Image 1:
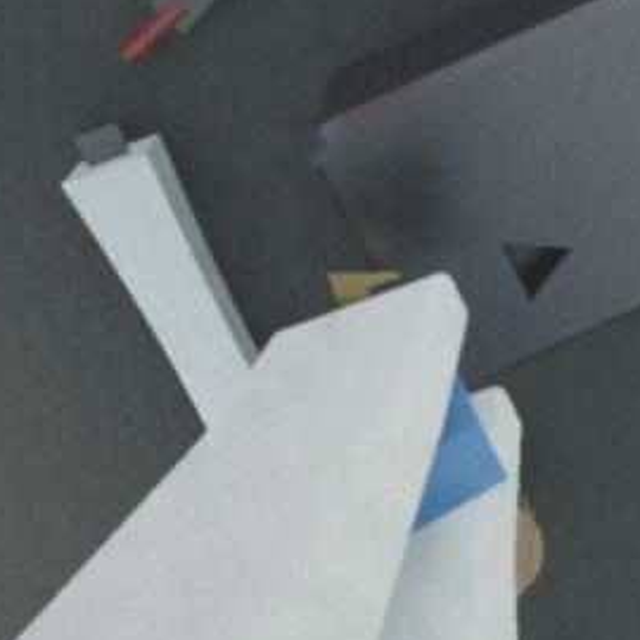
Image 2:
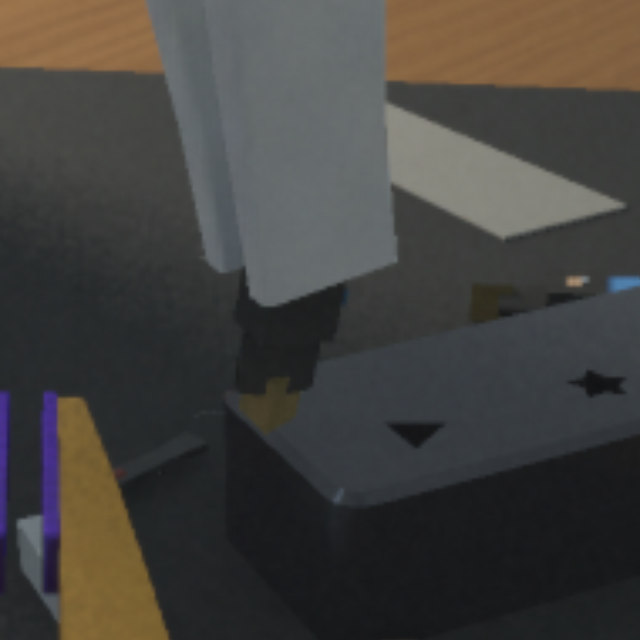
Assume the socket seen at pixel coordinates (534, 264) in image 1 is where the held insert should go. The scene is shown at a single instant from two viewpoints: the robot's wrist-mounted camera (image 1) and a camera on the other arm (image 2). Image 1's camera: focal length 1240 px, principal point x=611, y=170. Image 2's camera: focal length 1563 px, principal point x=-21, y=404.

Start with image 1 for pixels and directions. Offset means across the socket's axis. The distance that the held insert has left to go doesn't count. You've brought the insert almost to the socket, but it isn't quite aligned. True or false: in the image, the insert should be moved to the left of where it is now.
False

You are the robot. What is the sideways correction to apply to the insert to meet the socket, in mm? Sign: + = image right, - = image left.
+24 mm

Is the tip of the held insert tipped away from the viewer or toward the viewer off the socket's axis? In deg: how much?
1 degree away

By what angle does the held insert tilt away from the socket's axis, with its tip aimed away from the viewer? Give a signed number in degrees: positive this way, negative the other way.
1
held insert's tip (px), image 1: x=361, y=291
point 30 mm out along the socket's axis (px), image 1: x=558, y=364
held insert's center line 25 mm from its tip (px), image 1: x=391, y=369
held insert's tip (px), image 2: x=266, y=420
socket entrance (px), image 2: x=414, y=431
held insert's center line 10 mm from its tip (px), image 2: x=277, y=364
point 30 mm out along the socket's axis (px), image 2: x=422, y=260
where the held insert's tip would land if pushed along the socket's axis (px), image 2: x=266, y=439
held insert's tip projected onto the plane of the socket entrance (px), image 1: x=362, y=280
